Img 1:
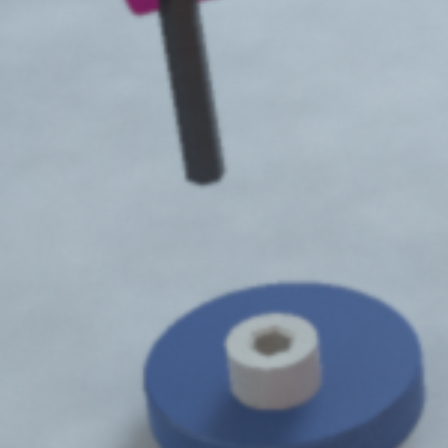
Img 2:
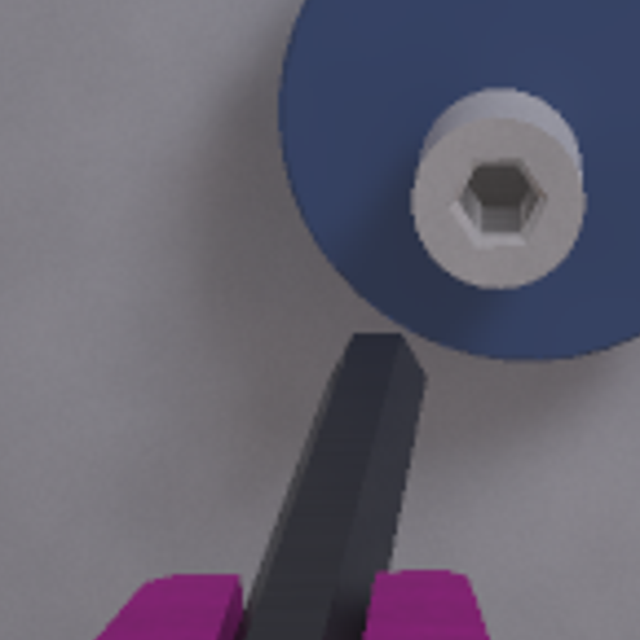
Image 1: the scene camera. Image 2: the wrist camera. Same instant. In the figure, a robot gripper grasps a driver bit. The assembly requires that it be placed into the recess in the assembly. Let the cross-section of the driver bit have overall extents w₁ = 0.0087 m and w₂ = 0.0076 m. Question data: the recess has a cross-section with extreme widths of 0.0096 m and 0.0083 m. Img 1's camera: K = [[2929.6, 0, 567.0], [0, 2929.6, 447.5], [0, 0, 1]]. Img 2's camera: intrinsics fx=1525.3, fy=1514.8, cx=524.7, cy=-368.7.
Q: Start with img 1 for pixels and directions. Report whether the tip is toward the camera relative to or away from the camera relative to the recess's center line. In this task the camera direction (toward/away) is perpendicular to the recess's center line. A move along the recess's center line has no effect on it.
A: toward
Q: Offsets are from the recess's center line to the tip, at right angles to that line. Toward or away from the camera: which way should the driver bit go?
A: Away from the camera
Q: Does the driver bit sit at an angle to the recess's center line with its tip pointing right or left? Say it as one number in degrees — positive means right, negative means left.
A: 2
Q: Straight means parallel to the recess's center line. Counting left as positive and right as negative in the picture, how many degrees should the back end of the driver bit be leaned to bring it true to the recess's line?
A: -2°
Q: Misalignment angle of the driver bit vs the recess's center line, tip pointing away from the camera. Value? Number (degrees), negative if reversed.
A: -5
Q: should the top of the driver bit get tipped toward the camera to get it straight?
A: yes
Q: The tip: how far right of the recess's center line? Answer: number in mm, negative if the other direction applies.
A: -10
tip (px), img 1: (206, 178)
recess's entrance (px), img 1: (271, 340)
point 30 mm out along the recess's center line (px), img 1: (258, 228)
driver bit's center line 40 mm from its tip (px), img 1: (178, 5)
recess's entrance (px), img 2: (498, 202)
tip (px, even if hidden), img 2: (378, 375)
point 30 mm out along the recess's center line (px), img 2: (491, 312)
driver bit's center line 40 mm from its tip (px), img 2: (310, 616)
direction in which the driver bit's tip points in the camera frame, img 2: [0.01, 0.11, 0.99]
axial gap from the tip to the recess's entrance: 45 mm
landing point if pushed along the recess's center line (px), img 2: (417, 194)
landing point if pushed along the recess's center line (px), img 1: (228, 349)
